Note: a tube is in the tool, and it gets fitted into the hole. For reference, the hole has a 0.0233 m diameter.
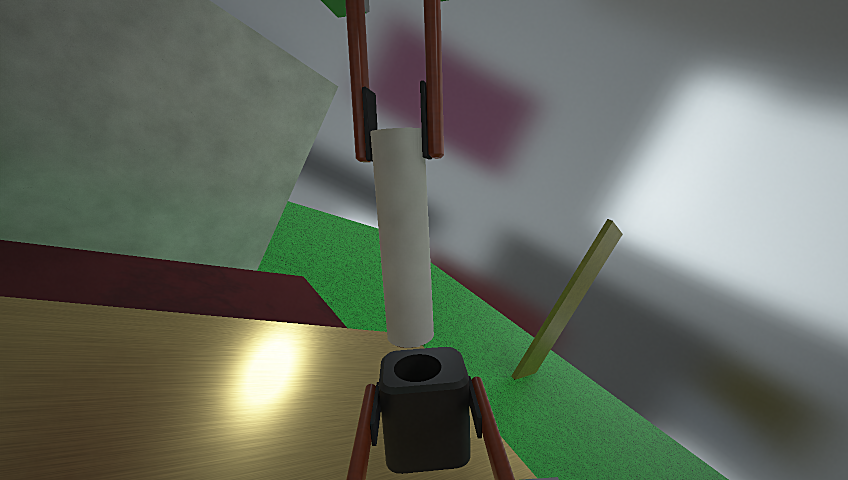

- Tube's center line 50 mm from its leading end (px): (404, 235)
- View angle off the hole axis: 57 deg
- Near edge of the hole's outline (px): (418, 381)
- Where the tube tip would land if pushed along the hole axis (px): (412, 366)
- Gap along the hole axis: 0.0161 m
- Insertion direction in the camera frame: [0.05, 0.97, 0.23]
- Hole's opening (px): (417, 367)
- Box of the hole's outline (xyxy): [393, 354, 441, 382]
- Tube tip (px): (410, 337)
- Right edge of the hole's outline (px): (441, 365)
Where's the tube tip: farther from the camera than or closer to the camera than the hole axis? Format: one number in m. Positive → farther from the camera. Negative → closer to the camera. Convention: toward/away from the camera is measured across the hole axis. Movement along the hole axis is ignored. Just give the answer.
0.0007
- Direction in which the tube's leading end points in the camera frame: [0.05, 0.97, 0.23]
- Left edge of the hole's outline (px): (393, 369)
